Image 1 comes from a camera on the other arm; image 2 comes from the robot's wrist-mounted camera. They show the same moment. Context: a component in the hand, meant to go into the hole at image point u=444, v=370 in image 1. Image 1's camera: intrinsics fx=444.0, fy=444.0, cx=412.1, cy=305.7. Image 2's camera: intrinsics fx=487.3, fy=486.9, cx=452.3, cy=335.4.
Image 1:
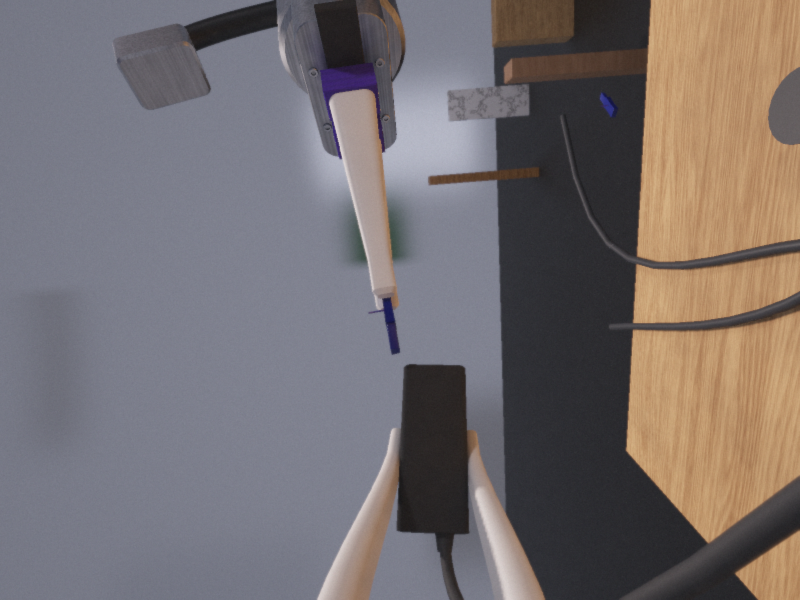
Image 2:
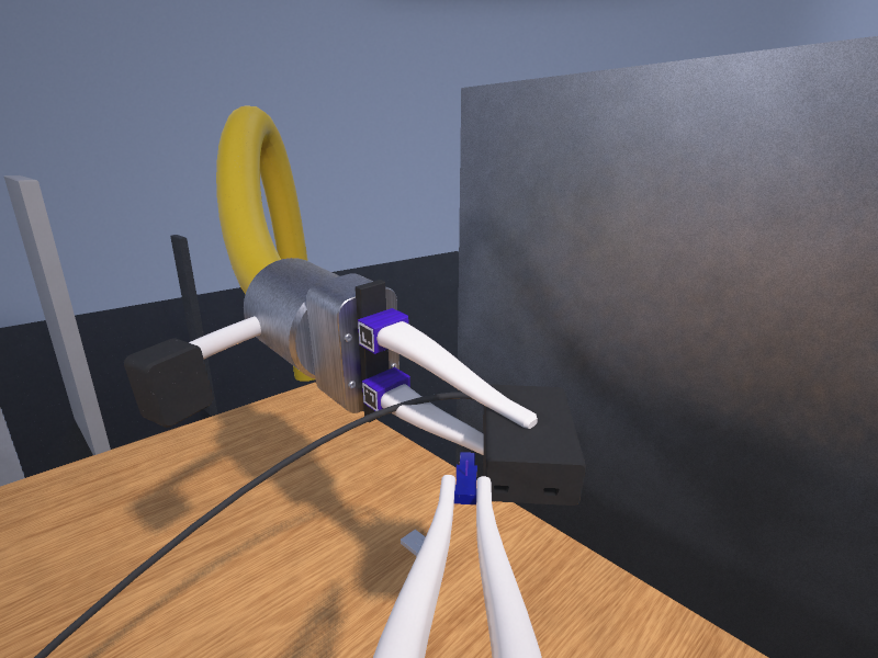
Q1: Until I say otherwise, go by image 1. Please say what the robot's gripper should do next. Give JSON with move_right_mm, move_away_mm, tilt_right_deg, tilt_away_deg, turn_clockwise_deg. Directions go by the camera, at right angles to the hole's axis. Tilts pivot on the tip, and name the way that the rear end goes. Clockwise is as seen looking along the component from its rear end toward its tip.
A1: {"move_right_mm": 19.9, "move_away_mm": 15.1, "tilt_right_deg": 12, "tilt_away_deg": 0, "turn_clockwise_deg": 0}
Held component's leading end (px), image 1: (395, 351)
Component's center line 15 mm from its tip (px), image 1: (389, 317)
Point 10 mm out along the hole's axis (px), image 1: (444, 347)
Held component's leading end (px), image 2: (467, 456)
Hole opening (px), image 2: (501, 489)
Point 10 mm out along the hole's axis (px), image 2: (502, 506)
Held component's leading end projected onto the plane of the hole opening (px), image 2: (467, 453)
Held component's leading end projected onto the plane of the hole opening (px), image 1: (395, 355)
